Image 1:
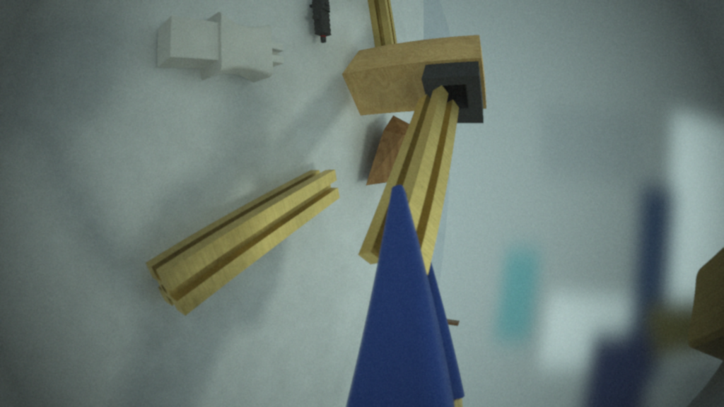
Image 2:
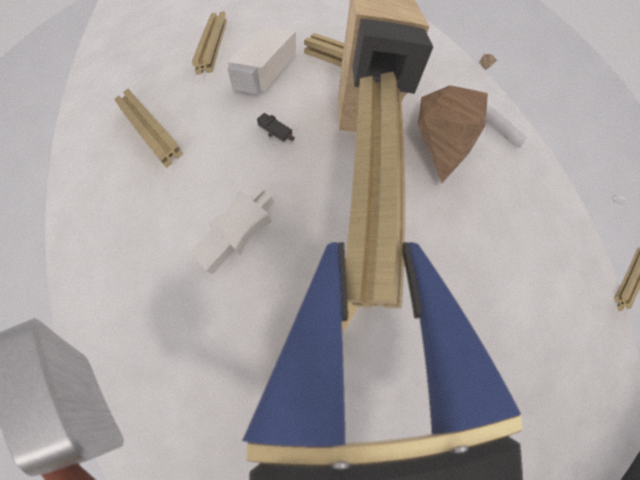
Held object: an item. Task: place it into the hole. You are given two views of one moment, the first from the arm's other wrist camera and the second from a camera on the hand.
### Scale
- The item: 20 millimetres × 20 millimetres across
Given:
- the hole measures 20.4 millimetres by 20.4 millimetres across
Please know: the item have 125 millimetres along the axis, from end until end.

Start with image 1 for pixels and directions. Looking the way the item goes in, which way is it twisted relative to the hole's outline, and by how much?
Counterclockwise, 28°
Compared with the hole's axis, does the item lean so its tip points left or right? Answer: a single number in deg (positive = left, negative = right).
-1
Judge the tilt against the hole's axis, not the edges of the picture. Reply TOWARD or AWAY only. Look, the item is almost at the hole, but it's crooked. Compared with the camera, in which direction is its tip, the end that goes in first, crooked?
AWAY
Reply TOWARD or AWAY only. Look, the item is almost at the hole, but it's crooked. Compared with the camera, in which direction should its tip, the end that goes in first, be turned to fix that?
TOWARD
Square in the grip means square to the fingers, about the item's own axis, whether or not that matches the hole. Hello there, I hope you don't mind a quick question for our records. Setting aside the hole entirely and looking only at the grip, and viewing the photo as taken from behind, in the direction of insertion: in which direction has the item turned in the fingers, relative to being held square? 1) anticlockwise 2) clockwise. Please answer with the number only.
1
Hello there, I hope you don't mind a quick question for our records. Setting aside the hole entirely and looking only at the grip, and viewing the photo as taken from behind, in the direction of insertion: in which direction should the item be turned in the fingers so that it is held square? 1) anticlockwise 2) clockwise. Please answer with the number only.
2
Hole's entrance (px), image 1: (452, 97)
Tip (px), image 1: (438, 103)
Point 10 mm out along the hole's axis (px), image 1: (452, 105)
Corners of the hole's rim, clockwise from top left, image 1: (436, 86), (465, 85), (468, 108), (441, 109)
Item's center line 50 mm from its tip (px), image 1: (427, 145)
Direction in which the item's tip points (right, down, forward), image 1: [0.34, -0.75, 0.57]
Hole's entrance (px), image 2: (387, 66)
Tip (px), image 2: (381, 87)
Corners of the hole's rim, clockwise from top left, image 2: (373, 51), (407, 56), (399, 80), (367, 77)
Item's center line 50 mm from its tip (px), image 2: (381, 150)
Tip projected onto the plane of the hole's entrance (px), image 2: (379, 76)
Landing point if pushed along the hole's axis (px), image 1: (440, 94)
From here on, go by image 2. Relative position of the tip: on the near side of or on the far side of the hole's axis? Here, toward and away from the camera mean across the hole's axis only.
Far side
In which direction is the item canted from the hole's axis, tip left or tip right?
Right
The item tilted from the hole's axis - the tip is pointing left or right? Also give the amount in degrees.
Right, 6°
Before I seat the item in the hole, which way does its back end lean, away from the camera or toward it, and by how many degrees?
Toward the camera, by 2 degrees.
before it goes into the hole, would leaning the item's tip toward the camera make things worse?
no
